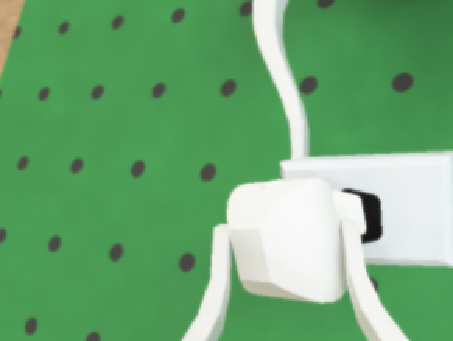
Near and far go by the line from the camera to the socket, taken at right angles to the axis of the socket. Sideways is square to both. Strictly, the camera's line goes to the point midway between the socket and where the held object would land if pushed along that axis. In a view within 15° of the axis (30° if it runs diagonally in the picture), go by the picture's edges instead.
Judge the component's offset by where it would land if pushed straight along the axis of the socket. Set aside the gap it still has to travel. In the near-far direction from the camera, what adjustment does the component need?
Move it nearer the camera.
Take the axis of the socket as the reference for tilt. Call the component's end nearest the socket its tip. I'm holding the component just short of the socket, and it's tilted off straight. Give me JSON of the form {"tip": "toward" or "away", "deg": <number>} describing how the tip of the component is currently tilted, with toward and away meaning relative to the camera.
{"tip": "toward", "deg": 24}
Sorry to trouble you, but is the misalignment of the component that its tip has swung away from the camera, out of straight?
No
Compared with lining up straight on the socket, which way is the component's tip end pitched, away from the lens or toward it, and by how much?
Toward the lens, 24°
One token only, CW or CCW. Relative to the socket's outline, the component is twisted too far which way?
CCW
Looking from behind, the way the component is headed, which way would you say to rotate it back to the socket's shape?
Clockwise.
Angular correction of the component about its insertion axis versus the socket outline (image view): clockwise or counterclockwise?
clockwise
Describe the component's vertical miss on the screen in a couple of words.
Too far up
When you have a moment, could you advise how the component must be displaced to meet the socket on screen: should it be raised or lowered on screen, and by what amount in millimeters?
Lowered, 2 mm
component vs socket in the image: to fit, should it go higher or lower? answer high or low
low
